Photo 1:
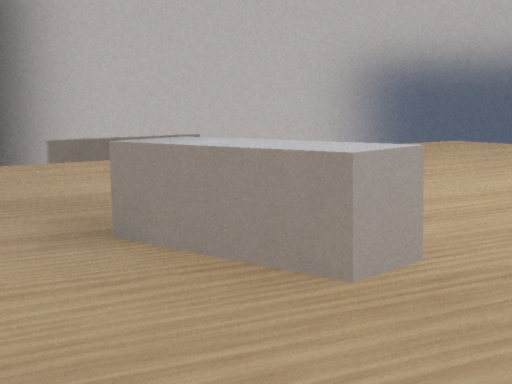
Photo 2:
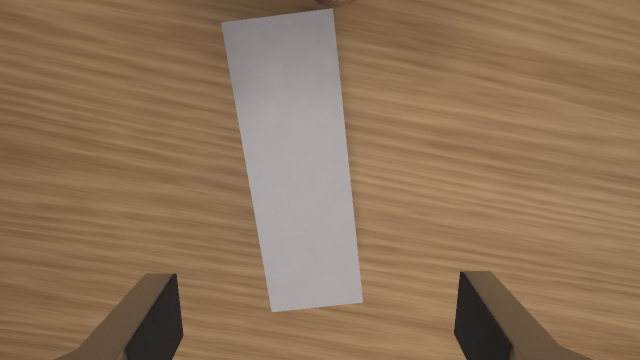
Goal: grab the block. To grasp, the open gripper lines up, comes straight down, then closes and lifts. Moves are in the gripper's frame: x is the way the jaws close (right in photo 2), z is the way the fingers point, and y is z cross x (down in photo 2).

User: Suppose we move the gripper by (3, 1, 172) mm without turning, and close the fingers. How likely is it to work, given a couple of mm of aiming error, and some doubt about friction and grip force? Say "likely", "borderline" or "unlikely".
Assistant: unlikely

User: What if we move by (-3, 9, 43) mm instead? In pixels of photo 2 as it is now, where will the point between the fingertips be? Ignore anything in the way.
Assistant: (309, 260)

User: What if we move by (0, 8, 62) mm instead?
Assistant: (318, 237)

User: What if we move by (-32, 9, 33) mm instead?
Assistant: (228, 273)

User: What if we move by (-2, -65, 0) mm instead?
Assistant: (307, 53)

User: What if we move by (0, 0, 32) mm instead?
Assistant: (318, 251)

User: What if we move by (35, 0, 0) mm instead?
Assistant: (446, 303)
